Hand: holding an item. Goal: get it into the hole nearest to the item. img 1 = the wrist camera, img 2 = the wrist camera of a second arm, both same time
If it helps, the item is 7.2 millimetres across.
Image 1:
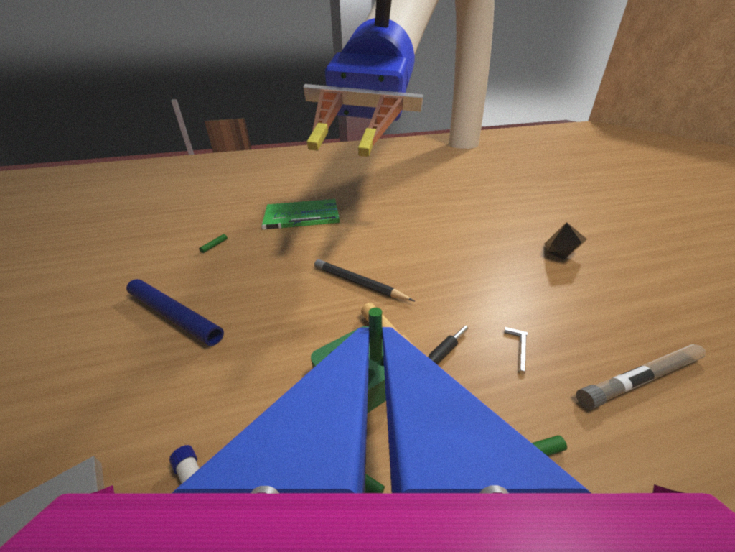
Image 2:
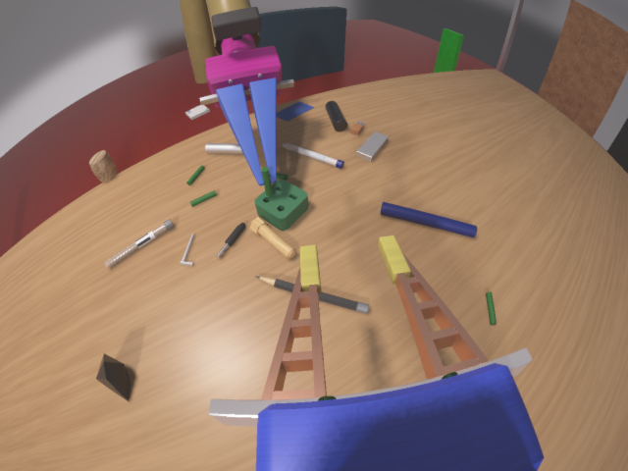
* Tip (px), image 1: [376, 356]
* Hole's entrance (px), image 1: [382, 360]
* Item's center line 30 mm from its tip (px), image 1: [375, 317]
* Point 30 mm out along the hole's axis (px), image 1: [383, 323]
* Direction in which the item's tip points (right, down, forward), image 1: [0.03, 0.83, 0.56]
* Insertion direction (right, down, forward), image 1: [0.03, 0.83, 0.56]
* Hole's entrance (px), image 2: [266, 199]
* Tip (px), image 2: [269, 193]
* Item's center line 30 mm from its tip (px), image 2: [265, 172]
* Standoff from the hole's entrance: 6.1 mm
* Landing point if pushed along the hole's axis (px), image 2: [270, 197]
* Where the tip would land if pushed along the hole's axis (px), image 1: [376, 363]

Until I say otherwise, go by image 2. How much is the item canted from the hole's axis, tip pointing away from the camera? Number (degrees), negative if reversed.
0.0

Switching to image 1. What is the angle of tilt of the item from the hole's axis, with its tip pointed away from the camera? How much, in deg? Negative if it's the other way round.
0.0
